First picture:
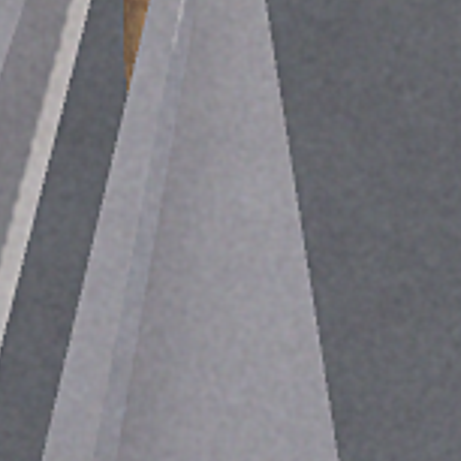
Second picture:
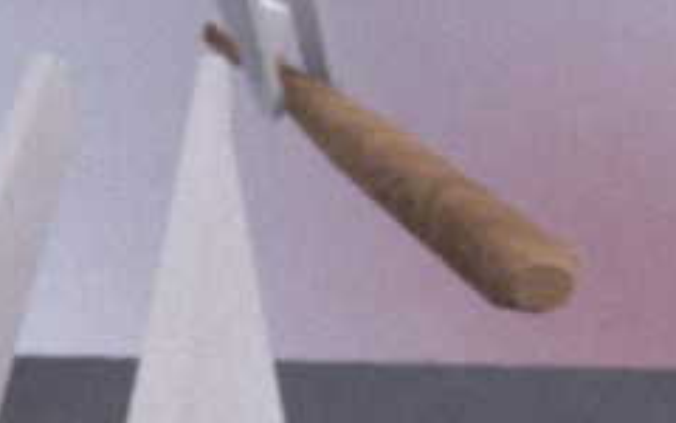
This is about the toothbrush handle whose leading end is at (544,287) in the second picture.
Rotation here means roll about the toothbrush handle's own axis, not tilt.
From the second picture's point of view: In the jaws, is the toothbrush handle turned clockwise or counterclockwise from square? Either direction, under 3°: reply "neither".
clockwise
